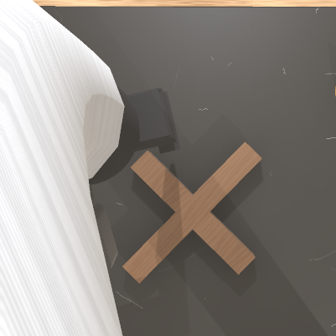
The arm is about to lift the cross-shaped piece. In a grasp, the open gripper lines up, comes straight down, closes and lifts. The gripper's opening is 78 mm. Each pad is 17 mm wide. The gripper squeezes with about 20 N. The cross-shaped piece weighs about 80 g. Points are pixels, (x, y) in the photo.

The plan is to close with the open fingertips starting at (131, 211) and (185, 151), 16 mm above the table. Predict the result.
It's held firmly, and lifts cleanly.
